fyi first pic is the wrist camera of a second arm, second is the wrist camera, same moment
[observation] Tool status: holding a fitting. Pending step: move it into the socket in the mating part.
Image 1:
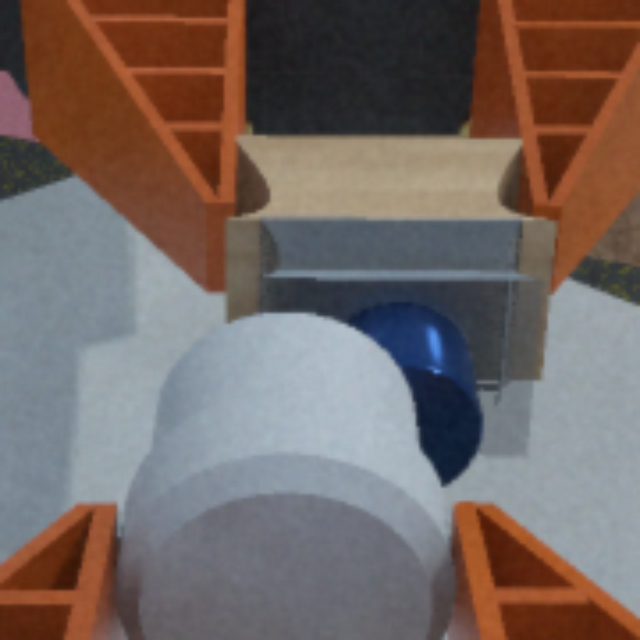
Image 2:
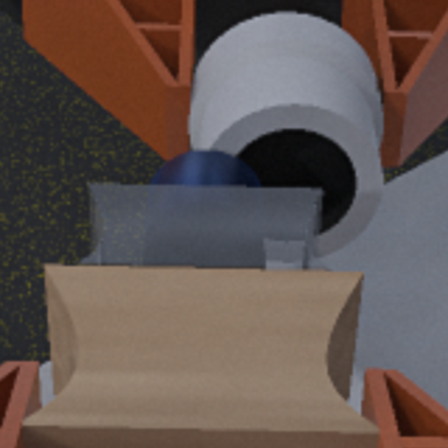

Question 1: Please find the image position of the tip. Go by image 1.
[404, 433]
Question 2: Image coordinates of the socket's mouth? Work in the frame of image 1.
[285, 425]
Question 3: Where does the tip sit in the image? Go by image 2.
[205, 195]
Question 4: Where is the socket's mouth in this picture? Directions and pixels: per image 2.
[291, 186]
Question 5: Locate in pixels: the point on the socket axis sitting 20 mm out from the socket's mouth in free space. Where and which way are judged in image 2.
[299, 284]
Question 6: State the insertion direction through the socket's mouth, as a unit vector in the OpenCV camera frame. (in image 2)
[0.00, -0.58, 0.82]
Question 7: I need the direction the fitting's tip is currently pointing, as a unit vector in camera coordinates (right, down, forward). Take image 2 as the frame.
[0.00, -0.62, 0.78]
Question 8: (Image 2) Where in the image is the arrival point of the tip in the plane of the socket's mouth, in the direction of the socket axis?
[205, 193]
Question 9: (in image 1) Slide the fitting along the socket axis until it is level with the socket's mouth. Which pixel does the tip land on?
[405, 437]
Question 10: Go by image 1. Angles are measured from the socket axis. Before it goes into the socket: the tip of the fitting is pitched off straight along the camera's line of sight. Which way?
Toward the lens
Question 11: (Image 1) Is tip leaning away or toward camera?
toward
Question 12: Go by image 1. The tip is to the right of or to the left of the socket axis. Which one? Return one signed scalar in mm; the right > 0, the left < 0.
9.9
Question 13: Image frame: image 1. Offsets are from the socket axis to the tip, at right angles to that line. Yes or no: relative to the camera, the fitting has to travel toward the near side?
Yes
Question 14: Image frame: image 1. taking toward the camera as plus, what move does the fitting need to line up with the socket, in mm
+1.9 mm
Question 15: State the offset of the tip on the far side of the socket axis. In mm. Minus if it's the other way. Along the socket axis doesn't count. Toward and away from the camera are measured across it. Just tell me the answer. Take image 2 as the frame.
0.5
